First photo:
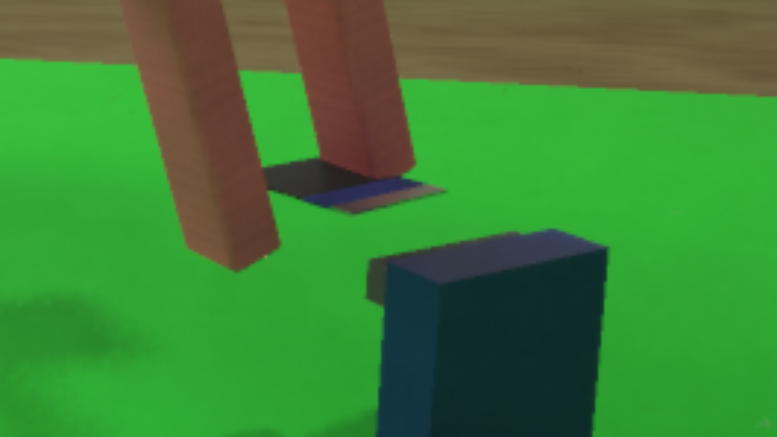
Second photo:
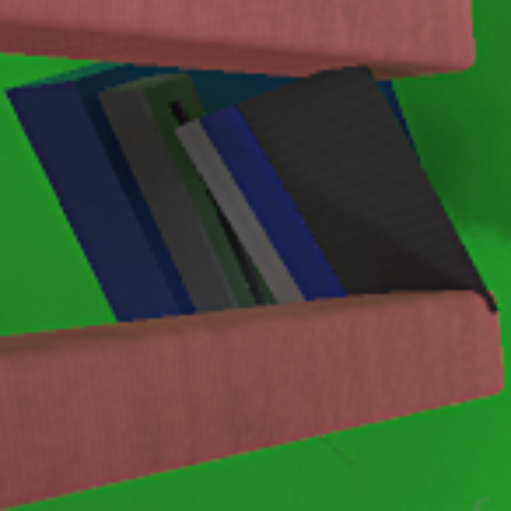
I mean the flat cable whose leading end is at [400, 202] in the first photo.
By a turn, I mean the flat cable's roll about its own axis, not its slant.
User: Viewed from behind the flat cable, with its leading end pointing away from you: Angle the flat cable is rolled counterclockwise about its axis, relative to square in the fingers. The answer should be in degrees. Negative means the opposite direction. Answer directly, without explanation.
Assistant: 21
